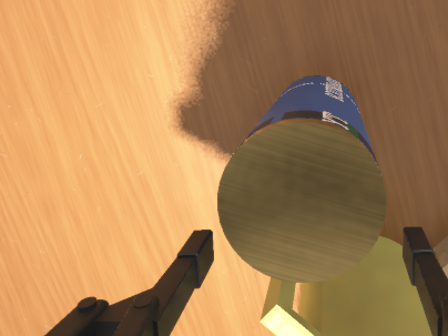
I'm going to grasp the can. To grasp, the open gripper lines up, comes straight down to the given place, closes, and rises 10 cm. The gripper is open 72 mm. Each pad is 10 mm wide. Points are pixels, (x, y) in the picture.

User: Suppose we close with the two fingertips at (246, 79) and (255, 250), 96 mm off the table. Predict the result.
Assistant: It slips out as the fingers close.
